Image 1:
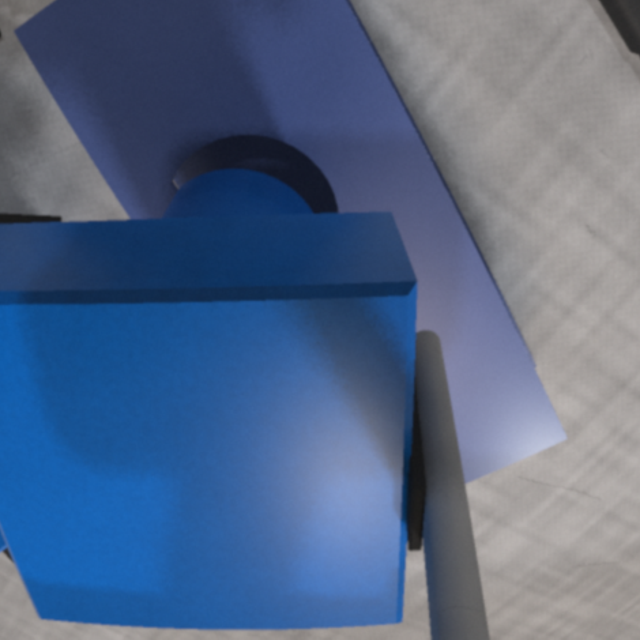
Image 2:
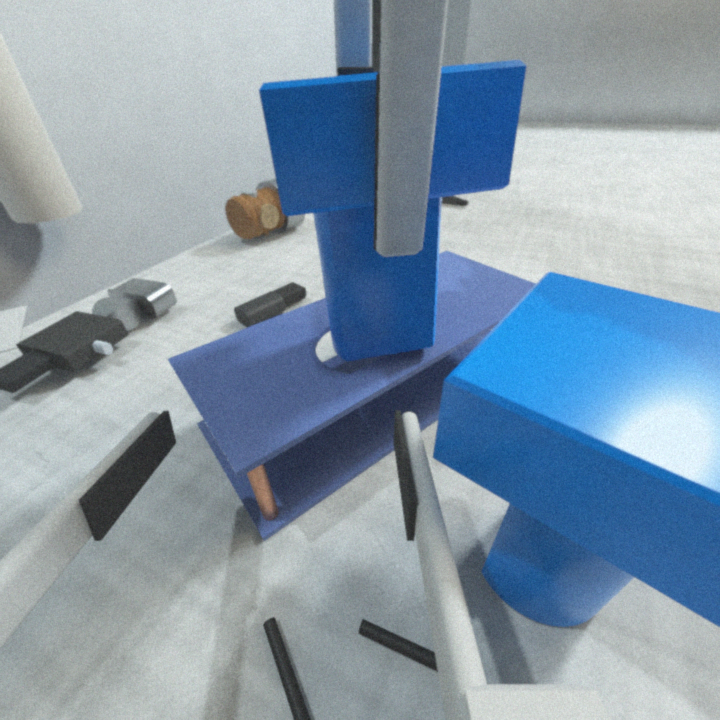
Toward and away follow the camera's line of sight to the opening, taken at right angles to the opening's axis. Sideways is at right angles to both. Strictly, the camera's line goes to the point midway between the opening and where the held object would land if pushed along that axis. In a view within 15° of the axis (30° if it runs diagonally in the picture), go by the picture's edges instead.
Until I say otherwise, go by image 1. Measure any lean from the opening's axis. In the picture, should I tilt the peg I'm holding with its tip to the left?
No
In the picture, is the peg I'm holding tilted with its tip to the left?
Yes
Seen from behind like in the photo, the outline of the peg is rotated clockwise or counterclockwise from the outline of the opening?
clockwise
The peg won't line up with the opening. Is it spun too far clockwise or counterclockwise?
It's spun 28° too far clockwise.
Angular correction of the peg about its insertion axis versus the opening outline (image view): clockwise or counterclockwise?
counterclockwise
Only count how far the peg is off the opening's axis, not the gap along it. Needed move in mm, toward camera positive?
6.5 mm
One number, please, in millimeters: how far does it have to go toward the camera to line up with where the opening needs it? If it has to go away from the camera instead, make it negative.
+6.5 mm
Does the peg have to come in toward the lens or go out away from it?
in
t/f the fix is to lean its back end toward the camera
false
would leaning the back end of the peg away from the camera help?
yes
